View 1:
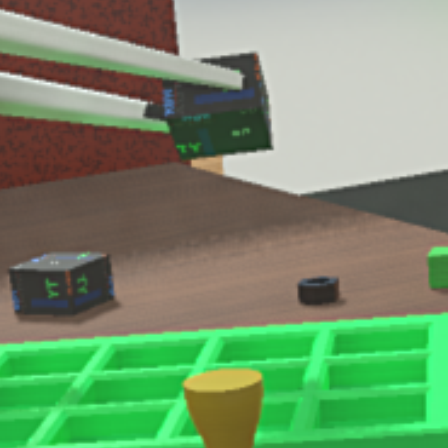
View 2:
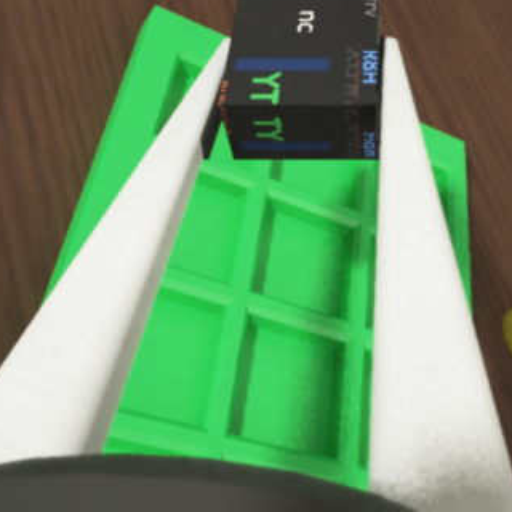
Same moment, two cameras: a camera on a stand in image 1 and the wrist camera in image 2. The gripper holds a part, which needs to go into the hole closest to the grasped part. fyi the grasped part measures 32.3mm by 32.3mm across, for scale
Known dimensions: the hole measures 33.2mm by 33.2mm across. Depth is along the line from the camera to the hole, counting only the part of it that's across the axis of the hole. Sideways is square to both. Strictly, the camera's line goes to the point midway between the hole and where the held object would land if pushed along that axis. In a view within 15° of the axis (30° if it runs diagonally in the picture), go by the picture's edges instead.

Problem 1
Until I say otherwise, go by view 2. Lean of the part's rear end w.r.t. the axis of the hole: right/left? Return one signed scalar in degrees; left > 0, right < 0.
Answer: 28
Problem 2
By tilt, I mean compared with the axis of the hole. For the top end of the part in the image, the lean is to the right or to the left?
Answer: left
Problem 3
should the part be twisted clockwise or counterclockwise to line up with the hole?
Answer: clockwise
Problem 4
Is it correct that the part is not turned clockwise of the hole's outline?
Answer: Yes
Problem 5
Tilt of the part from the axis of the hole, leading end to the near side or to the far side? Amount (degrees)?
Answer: far side, 19°
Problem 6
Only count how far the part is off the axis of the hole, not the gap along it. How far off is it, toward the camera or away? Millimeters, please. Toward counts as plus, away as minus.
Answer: +7 mm
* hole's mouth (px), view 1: (264, 346)
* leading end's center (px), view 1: (220, 134)
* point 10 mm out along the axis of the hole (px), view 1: (262, 318)
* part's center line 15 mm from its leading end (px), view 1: (217, 95)
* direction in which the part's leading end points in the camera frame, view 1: [0.07, 0.95, -0.30]
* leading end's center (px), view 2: (311, 102)
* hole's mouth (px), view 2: (192, 214)
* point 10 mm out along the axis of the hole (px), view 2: (206, 198)
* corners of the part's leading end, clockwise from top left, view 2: (251, 50), (380, 50), (378, 160), (233, 160)
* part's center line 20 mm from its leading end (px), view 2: (303, 46)
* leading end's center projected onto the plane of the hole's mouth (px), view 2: (186, 237)
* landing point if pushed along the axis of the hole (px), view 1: (242, 347)
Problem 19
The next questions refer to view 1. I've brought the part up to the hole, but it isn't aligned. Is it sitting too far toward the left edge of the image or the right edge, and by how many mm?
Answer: The left edge, 8 mm
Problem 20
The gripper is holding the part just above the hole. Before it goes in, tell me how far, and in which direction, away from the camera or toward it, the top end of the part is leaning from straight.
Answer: 34 degrees, away from the camera
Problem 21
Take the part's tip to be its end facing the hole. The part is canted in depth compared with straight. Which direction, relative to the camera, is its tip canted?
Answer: Toward the camera
